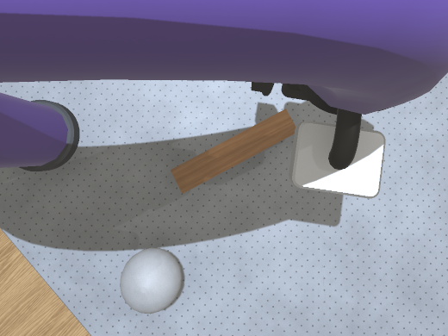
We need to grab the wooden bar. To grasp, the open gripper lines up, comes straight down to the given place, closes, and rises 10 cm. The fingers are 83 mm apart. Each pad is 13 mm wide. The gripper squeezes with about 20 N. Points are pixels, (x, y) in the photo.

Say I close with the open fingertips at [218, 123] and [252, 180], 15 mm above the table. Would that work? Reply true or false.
true
